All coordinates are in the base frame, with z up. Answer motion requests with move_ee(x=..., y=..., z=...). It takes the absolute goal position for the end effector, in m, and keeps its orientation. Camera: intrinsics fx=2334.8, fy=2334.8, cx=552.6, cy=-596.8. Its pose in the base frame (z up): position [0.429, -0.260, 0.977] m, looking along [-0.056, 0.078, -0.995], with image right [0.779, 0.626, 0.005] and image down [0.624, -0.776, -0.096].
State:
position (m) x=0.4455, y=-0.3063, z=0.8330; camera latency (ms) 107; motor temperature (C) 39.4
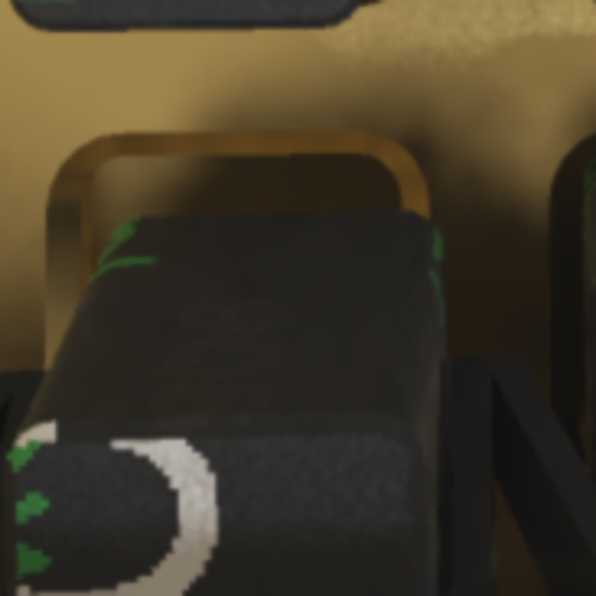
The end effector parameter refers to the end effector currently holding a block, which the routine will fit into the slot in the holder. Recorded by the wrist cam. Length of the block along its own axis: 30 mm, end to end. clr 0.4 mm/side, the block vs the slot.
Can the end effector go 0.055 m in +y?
move_ee(x=0.4455, y=-0.2513, z=0.8330)
